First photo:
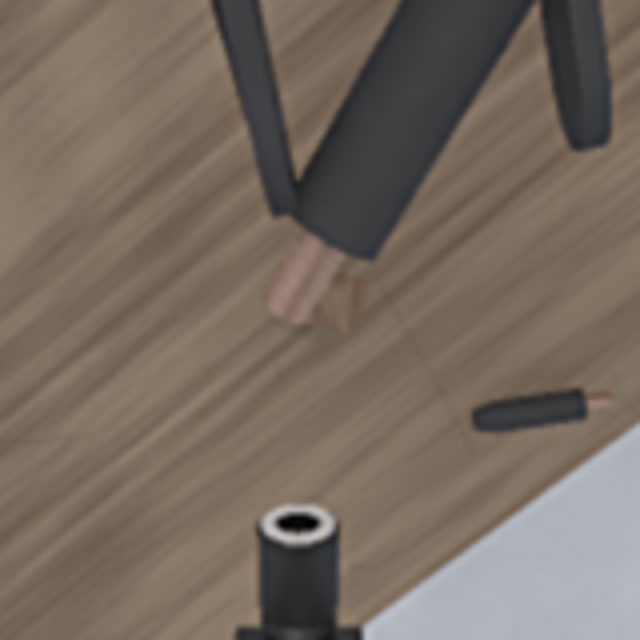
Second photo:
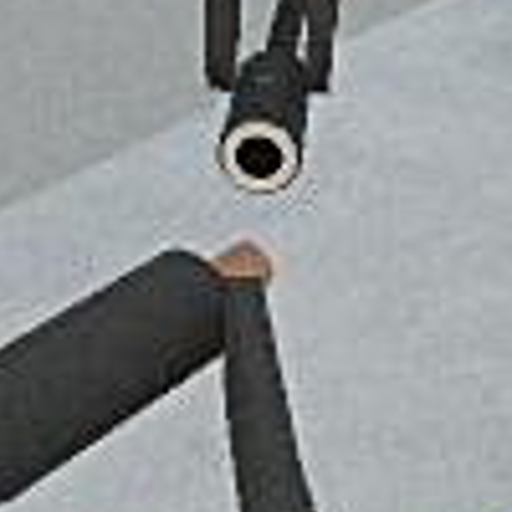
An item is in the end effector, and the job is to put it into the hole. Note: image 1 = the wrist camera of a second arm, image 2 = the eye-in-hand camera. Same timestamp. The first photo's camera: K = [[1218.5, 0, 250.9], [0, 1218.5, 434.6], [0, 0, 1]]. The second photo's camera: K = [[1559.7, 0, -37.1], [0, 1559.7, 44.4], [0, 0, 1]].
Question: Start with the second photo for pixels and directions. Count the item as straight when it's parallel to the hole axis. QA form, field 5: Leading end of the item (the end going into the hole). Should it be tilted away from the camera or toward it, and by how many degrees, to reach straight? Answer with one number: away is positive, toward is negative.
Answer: 5°

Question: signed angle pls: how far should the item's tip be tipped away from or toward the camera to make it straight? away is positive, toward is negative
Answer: +5°

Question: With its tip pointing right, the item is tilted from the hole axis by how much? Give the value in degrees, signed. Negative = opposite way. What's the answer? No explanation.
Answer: +30

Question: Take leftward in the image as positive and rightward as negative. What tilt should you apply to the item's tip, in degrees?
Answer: 30°

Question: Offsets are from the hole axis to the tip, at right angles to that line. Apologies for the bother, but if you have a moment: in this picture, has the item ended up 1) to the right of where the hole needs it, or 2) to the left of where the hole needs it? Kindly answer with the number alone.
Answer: 1

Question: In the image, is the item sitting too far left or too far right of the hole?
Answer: Right

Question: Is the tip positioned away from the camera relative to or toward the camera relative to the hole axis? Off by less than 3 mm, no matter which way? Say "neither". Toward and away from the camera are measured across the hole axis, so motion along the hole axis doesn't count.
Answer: neither

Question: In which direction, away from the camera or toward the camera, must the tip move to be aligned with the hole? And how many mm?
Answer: 0 mm

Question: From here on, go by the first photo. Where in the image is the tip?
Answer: (280, 314)

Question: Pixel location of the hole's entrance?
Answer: (298, 523)

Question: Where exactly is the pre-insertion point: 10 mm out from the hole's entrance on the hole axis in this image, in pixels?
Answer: (297, 449)

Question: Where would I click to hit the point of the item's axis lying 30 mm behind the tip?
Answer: (424, 73)

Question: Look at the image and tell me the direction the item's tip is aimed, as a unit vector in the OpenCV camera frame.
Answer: [-0.48, 0.78, 0.40]

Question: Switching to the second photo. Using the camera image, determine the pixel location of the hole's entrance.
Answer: (259, 157)

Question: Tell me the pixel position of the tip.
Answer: (255, 263)

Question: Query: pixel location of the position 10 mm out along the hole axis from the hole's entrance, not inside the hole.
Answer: (252, 192)

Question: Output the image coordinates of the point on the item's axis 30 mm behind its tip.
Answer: (66, 383)

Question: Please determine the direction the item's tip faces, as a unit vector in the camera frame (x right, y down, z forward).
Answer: [0.70, -0.28, 0.66]

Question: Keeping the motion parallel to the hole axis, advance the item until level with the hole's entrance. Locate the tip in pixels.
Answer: (274, 157)

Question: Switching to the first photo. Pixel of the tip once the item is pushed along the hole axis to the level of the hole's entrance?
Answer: (283, 523)

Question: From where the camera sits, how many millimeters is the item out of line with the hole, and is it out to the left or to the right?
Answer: 2 mm, to the left

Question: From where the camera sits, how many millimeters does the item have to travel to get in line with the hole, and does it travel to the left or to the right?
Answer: 2 mm, to the right
